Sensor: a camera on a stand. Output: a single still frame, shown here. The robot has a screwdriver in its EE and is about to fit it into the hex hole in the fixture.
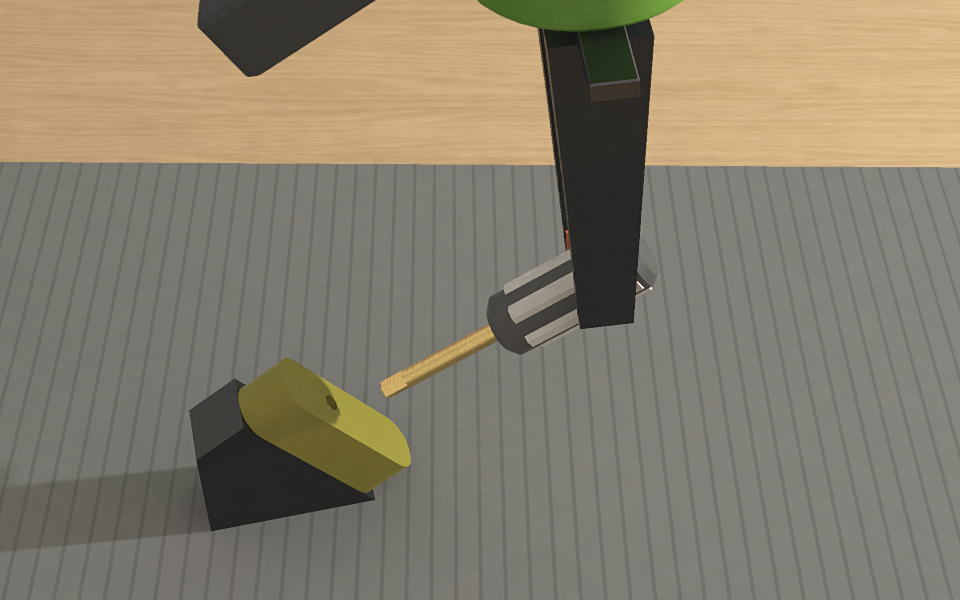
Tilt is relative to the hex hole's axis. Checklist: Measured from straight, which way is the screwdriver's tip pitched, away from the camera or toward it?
The tip is pitched 1.7° away from the camera.

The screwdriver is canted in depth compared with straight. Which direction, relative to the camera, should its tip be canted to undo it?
Toward the camera

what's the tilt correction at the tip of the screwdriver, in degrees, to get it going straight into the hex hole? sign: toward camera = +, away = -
+1.7°

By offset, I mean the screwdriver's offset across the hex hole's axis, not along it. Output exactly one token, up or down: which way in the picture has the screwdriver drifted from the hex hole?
down

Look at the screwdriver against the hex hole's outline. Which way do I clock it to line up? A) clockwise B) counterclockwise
B

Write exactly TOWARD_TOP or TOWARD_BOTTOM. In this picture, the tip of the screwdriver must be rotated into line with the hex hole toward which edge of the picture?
TOWARD_BOTTOM

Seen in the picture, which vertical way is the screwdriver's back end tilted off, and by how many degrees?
Down, 5.1°
